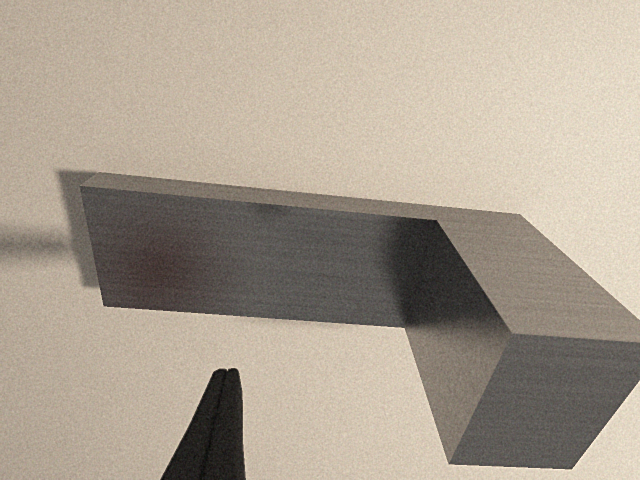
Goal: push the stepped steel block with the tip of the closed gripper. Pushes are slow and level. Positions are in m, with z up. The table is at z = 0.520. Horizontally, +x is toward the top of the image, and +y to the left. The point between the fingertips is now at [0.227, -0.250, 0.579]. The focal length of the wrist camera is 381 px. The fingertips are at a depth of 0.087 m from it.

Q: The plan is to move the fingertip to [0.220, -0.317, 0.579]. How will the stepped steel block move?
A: It slides along with almost no turn.

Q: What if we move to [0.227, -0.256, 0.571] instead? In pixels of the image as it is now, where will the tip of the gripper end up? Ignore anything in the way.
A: [260, 350]

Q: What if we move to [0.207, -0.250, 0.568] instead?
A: [245, 394]
